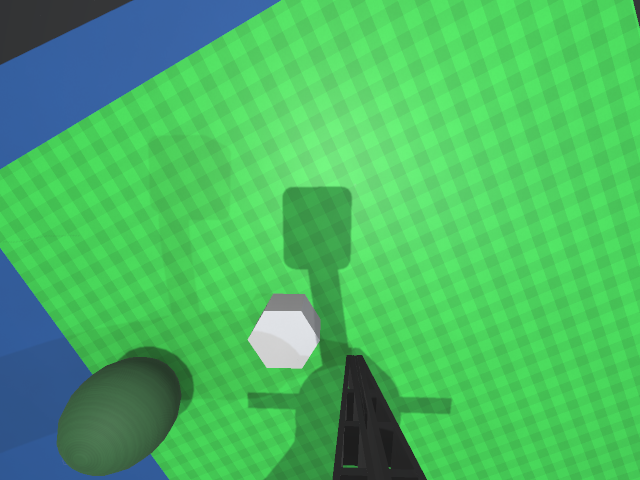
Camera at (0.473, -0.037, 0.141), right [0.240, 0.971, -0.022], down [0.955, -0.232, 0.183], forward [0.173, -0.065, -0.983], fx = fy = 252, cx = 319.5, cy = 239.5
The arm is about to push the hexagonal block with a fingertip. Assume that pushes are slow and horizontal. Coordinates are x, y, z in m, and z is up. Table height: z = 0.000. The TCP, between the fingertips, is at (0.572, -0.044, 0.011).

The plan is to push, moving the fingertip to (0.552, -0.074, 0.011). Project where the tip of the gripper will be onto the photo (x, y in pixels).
(295, 343)

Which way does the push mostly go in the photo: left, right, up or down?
left

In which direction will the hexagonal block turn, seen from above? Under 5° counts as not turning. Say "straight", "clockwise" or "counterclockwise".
clockwise
